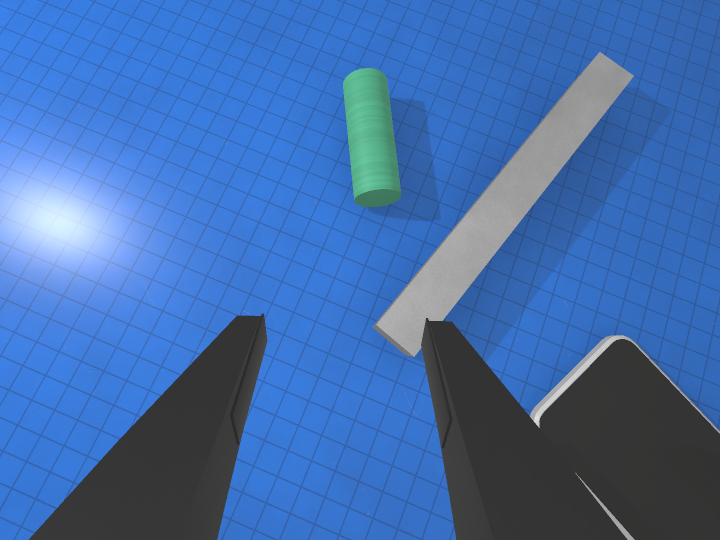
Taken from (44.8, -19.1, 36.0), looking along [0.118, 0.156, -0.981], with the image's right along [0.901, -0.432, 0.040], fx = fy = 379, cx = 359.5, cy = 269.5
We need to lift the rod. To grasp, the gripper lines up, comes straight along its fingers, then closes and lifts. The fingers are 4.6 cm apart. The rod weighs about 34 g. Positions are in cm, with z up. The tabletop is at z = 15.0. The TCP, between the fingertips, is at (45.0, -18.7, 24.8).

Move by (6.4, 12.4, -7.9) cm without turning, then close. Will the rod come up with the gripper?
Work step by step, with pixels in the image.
Open fingertips: (314, 84) and (395, 88)
Their height above the table: 1.9 cm
Way in: clear.
The fingers overlap it by 1.5 cm from their tips.
Width at the pads: 2.6 cm
Once gripped, the pads press on it about 20° from head-on.
Weight: about 34 g
Center of mass: (371, 139)
The pads can hold that.
Answer: Yes.
